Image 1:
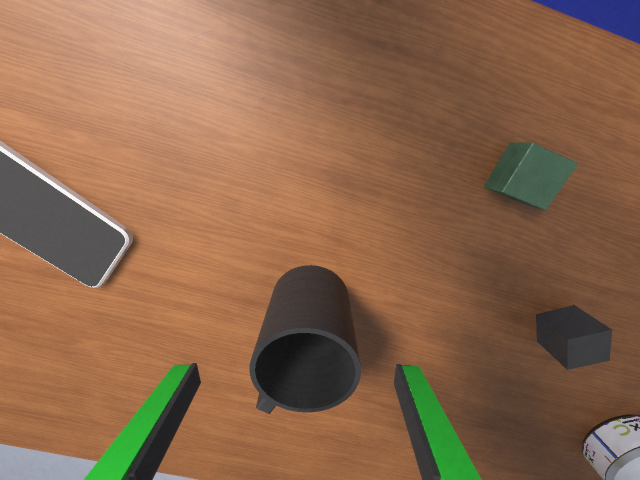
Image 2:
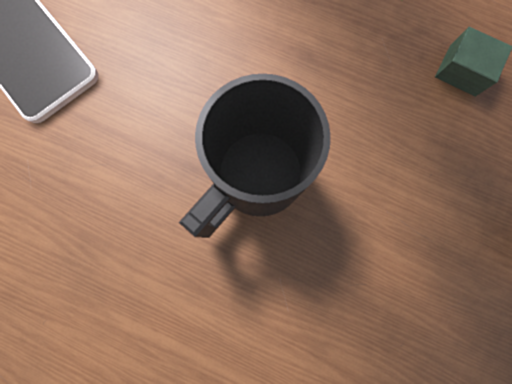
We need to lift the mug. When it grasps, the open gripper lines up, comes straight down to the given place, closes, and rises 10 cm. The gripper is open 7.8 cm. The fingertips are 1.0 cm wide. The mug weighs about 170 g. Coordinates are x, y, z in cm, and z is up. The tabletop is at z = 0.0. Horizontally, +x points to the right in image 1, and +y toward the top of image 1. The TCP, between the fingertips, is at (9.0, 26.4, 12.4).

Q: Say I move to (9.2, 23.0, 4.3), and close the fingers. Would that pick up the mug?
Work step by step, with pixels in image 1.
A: Open fingertips: (257, 316) and (363, 317)
Their height above the table: 4.3 cm
Way in: clear.
The fingers overlap it by 3.7 cm from their tips.
Width at the pads: 6.5 cm
Once gripped, the pads press on it about 5° from head-on.
Weight: about 170 g
Center of mass: (304, 330), 2.0 cm horizontally from the middle of where it's gripped
The pads can hold that.
Answer: Yes.
